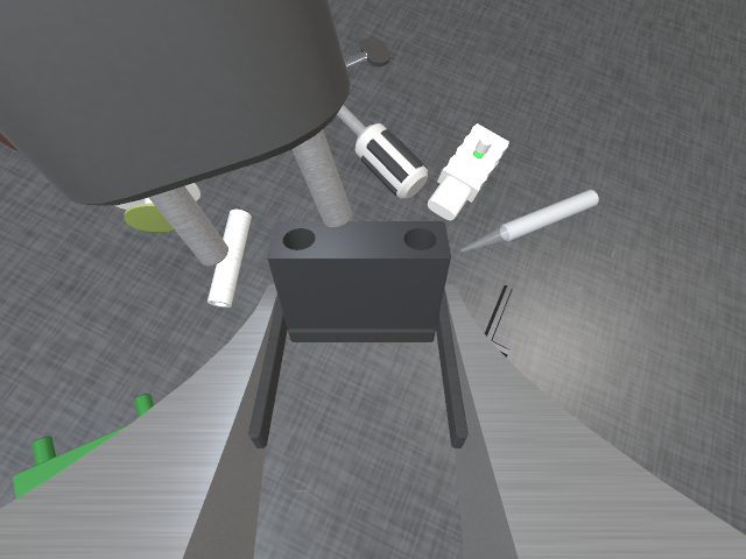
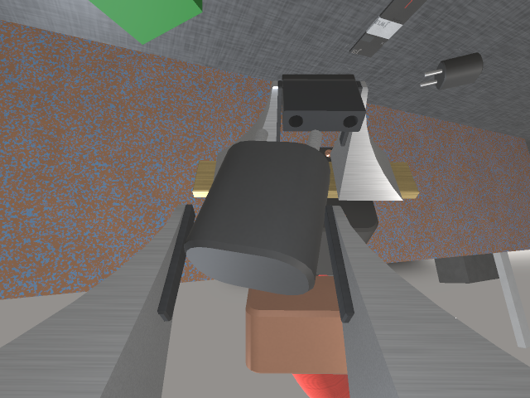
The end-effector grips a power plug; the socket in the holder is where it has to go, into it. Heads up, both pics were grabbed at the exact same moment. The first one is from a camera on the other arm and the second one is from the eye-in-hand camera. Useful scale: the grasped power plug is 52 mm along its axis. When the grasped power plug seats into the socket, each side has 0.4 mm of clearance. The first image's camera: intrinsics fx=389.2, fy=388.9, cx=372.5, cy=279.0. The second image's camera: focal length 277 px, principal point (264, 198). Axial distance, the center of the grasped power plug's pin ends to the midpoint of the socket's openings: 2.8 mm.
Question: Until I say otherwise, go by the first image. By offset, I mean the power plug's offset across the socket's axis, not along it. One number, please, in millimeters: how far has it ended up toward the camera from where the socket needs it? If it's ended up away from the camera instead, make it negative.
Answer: +0.7 mm

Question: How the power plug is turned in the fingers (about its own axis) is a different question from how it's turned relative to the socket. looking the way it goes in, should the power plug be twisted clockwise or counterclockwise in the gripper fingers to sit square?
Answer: clockwise

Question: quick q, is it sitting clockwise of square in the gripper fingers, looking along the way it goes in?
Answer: no

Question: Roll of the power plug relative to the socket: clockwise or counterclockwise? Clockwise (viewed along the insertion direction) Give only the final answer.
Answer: counterclockwise

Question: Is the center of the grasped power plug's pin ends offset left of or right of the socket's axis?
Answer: left

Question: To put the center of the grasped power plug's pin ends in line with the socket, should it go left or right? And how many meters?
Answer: right, 0.0123 m

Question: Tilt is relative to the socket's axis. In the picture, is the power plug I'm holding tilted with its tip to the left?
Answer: No

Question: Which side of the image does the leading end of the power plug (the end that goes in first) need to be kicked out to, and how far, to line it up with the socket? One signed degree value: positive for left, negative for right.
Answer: 13°
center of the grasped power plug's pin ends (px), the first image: (277, 238)
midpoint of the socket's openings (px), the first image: (359, 238)
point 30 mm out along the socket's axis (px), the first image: (351, 14)
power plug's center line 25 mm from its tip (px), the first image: (173, 57)
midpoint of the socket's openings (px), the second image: (323, 121)
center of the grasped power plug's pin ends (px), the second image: (288, 133)
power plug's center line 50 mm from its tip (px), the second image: (249, 263)
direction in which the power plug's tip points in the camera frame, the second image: [0.24, -0.78, 0.57]
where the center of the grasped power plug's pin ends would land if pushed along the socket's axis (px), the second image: (288, 128)
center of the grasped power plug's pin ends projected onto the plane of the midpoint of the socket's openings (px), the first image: (280, 251)
